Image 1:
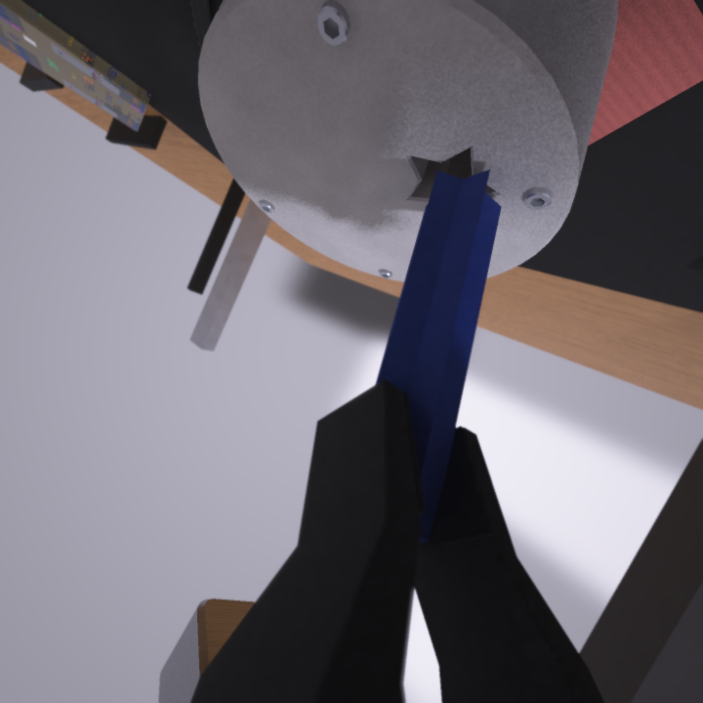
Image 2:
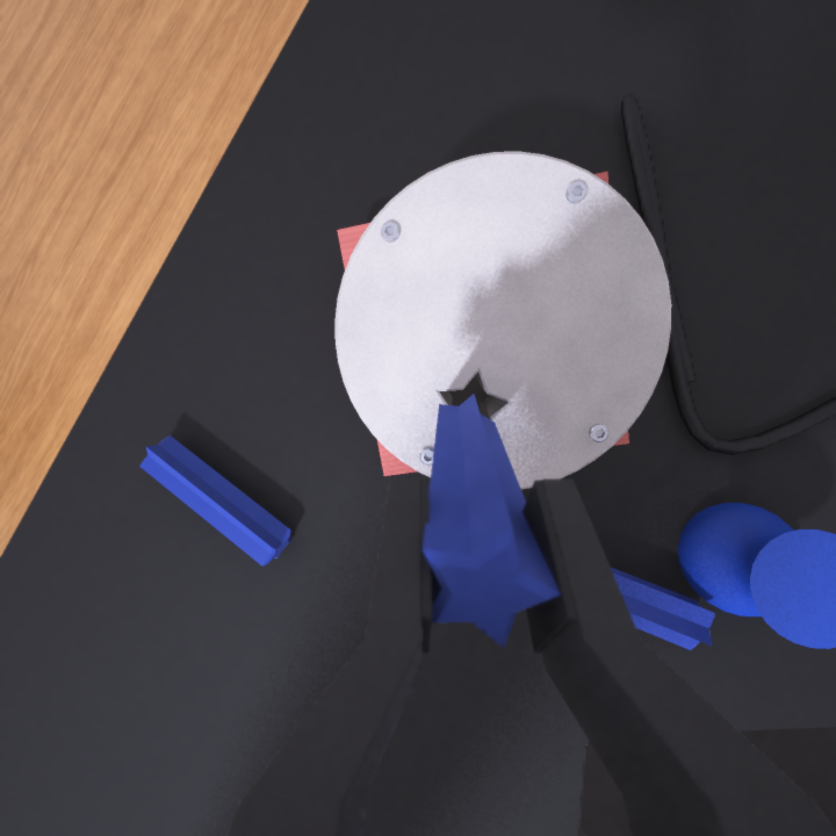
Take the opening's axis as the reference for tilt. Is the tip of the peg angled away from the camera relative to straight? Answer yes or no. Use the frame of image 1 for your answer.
yes

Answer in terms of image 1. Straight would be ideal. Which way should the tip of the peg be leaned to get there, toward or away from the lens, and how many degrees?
Toward the lens, 5°

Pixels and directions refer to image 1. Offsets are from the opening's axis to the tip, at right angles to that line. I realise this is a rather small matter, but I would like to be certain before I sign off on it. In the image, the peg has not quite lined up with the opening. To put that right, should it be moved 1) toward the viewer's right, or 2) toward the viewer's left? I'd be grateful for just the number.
2

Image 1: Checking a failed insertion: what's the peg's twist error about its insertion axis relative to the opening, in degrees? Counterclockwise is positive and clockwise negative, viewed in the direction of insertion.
-10°

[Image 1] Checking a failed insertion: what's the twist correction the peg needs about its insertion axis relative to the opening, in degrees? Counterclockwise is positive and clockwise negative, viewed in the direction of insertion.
10°

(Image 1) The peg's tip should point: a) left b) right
b

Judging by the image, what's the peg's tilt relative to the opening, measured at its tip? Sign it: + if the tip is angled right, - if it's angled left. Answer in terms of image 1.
-3°

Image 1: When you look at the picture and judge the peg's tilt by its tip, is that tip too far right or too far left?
The tip is too far left.

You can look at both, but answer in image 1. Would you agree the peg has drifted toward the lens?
Yes

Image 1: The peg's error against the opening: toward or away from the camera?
Toward

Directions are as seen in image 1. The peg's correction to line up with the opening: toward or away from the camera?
Away
